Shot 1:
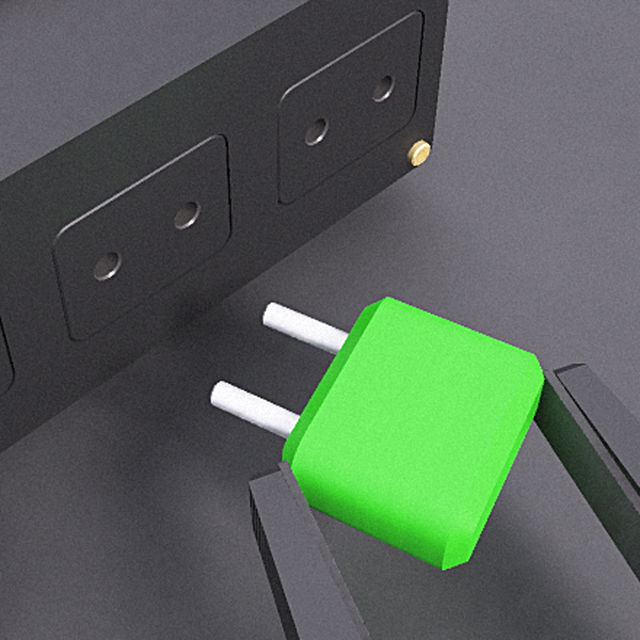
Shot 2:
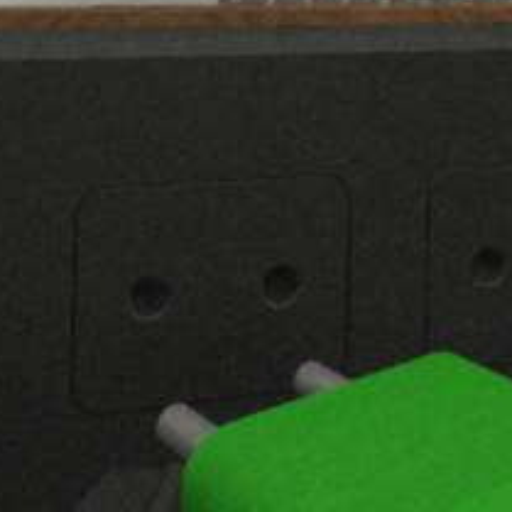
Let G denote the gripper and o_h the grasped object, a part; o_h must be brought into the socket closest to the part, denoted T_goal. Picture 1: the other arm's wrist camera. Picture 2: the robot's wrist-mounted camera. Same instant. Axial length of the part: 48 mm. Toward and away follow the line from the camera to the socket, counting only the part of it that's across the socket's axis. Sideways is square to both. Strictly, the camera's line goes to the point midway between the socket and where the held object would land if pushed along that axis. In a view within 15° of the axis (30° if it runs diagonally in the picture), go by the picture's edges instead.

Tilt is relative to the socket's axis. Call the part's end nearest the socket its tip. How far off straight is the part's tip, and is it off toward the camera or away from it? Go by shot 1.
9.6°, toward the camera

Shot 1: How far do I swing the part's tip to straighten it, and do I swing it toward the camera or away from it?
9.6°, away from the camera

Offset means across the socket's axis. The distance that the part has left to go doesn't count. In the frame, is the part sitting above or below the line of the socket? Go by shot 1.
Below

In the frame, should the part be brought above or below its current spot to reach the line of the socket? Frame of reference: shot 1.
Above

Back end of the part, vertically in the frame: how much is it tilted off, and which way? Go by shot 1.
18.2°, up

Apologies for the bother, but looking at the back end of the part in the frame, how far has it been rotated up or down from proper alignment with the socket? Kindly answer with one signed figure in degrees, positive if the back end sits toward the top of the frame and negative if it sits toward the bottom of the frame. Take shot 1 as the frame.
+18.2°

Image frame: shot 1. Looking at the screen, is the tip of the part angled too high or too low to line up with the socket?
Too low

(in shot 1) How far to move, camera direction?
2 mm toward the camera.

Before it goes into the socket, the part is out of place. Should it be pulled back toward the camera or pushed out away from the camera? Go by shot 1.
Pulled back
